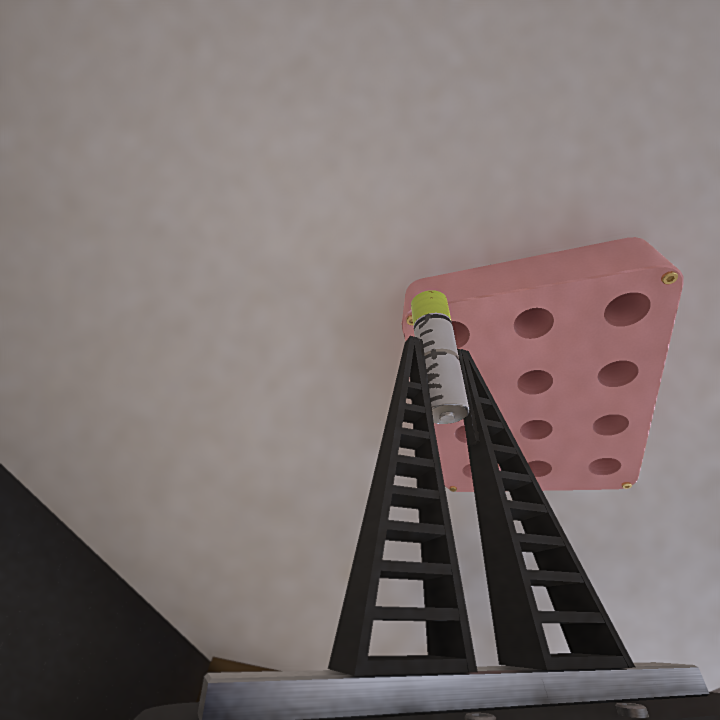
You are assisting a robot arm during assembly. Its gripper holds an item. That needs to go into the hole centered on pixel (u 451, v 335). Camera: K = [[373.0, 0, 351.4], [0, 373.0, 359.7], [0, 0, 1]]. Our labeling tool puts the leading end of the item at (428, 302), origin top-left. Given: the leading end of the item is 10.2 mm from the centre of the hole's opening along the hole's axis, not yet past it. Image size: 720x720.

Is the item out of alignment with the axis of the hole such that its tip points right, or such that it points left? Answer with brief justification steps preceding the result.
Tip at (428, 302)
50 mm back along its center line: (446, 414)
If it were straight, that would be at (426, 387)
The difference has a component of 18.9 px right
At about 3.32 px/mm, that's 18.9 / 3.32 = 5.7 mm
Its tail end leans asin(5.7 / 50) = 7° that way, so its tip points left
=> Left
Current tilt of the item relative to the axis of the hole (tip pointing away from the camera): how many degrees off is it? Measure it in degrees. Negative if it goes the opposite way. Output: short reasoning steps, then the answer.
If it were straight, the item would be seen about 30° from end-on
It's seen about 46° from end-on
Its tail end leans 46 - 30 = 16° farther from the camera, so its tip points closer to the camera
=> -16
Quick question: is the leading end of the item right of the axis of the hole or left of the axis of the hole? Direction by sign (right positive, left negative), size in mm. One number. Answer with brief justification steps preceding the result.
Tip at (428, 302), hole at (451, 335)
Gap along the axis ≈ 10.2 mm
Pushed straight in, it lands at (429, 290)
Its miss has a component of 21.6 px left
Scale that way ≈ 2.36 px/mm
Offset = 21.6 / 2.36 = 9.2 mm
=> -9.2
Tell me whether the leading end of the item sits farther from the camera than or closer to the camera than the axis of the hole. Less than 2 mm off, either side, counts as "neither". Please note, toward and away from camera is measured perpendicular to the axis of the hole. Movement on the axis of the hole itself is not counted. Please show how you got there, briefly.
Tip at (428, 302), hole at (451, 335)
Gap along the axis ≈ 10.2 mm
Pushed straight in, it lands at (429, 290)
Its miss has a component of 46.1 px closer to the camera
Scale that way ≈ 1.96 px/mm
Offset = 46.1 / 1.96 = 23.5 mm
=> Closer
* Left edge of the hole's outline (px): (434, 336)
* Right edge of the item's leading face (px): (447, 300)
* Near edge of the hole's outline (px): (451, 321)
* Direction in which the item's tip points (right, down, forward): [0.01, -0.81, 0.59]
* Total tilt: 18°
